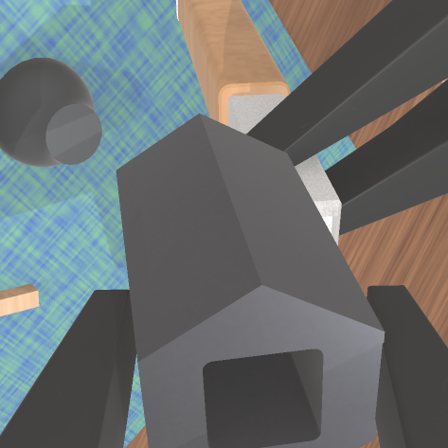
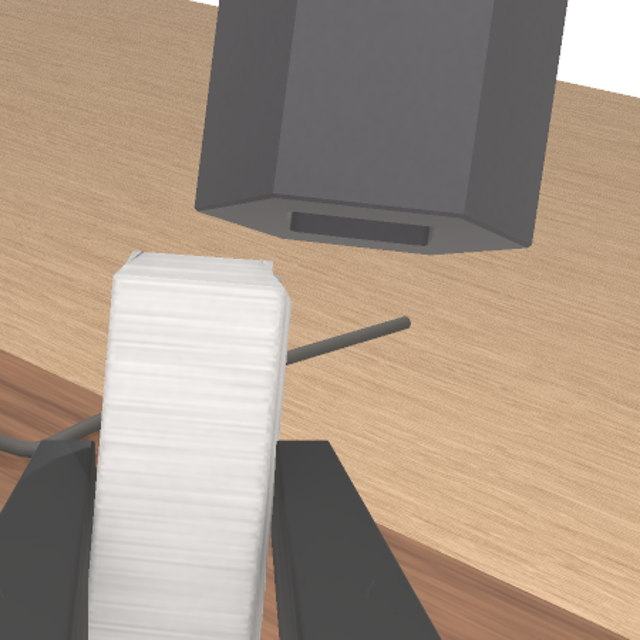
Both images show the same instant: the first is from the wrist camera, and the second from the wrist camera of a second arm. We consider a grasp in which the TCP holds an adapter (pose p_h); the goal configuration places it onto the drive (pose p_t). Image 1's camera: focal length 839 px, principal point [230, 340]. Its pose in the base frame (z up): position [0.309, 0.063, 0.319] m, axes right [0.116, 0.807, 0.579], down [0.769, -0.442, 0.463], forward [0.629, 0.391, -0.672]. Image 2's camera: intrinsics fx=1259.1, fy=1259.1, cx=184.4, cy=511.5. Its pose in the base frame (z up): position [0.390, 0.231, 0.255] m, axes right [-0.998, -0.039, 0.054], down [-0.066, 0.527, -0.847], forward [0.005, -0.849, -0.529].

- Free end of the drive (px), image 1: [306, 240]
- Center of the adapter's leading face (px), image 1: [204, 206]
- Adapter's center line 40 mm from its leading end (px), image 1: [248, 351]
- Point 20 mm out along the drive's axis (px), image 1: [334, 304]
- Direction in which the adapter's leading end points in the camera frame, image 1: [-0.16, -0.57, 0.81]
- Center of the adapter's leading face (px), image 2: [360, 229]
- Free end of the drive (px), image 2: [209, 263]
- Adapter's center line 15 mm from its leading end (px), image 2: [383, 59]
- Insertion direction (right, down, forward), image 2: [-0.09, 0.99, 0.08]
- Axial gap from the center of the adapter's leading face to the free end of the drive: 6 mm
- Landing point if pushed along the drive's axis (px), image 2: [354, 297]
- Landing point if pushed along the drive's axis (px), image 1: [200, 188]
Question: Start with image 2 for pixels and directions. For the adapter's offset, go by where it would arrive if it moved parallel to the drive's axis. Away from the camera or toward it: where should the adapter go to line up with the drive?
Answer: Toward it
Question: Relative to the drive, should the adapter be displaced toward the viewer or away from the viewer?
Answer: Toward the viewer
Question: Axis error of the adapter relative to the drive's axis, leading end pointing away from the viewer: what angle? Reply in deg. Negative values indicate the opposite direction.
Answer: +1
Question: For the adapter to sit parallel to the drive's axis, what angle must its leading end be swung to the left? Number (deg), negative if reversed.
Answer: -2
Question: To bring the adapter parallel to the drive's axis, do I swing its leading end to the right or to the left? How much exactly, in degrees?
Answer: Right, 2 deg
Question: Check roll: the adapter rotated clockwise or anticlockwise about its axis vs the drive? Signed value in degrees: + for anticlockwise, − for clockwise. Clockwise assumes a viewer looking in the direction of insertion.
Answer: +2
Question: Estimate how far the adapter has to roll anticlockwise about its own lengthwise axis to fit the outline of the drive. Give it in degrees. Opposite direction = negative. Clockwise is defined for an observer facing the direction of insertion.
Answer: -2
